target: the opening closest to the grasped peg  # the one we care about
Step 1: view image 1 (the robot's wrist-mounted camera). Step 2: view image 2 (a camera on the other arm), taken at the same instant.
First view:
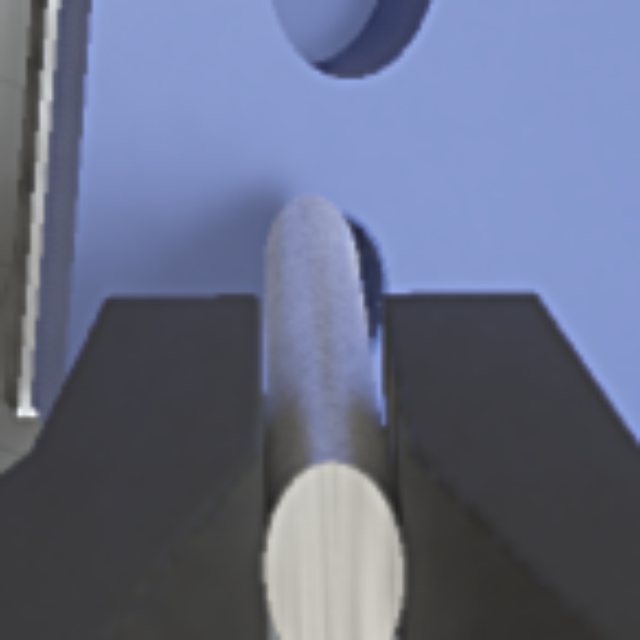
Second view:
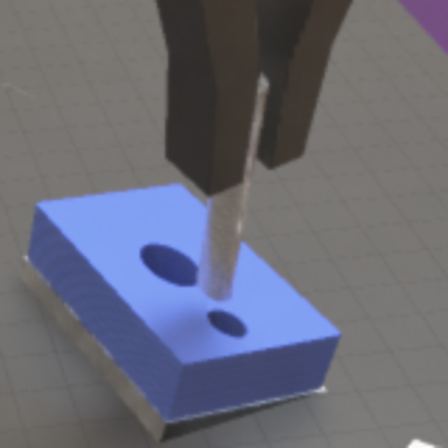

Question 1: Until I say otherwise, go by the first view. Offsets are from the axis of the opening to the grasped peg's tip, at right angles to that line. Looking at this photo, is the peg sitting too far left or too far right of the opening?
It's sitting too far left.

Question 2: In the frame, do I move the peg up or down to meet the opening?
down

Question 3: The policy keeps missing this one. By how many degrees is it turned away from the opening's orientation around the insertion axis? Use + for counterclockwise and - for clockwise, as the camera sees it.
5.8°

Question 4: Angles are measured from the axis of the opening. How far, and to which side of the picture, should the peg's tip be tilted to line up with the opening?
13.1° to the left

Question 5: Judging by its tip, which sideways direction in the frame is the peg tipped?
Right

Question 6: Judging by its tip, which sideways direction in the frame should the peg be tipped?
Left

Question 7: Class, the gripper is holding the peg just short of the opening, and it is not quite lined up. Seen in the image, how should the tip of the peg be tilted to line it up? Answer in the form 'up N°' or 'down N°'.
down 5.5°

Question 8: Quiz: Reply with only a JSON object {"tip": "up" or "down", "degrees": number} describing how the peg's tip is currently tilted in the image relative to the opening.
{"tip": "up", "degrees": 5.5}

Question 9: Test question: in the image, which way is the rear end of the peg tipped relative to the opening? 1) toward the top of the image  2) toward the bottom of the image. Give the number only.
2
